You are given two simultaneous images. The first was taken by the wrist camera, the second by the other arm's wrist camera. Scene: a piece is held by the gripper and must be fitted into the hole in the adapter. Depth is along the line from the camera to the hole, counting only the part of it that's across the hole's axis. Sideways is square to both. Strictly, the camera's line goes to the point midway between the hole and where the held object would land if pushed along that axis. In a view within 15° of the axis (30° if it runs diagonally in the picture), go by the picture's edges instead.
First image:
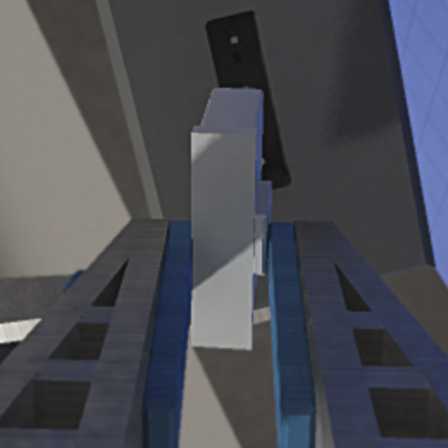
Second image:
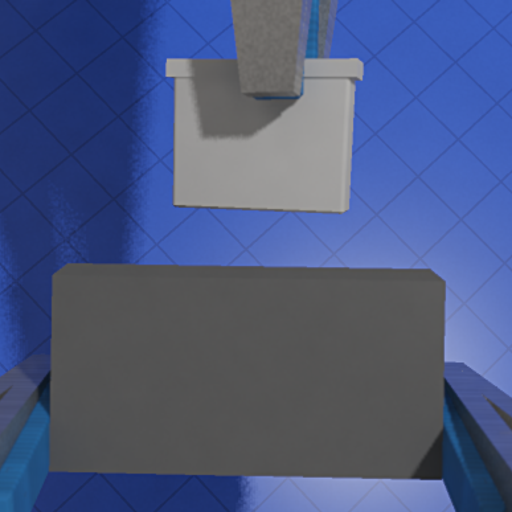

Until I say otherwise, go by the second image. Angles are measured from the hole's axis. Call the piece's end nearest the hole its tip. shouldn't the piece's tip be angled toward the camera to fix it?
yes
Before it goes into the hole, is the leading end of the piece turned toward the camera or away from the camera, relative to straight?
away
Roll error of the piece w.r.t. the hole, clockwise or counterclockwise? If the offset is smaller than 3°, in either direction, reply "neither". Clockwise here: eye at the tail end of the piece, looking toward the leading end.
Clockwise
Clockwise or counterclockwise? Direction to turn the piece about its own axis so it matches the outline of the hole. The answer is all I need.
Counterclockwise
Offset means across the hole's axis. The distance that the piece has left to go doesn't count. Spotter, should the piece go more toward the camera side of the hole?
No
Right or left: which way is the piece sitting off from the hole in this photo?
right
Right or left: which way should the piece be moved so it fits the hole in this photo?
left
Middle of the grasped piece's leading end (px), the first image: (236, 179)
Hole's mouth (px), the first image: (249, 105)
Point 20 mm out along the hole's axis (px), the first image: (273, 156)
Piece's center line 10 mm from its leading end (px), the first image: (228, 214)
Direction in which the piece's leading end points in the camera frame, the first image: [0.12, -0.34, 0.93]
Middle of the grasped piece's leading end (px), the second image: (260, 209)
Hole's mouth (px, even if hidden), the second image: (213, 270)
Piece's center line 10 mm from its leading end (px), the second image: (263, 125)
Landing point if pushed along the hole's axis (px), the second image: (259, 270)
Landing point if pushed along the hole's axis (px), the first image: (229, 158)
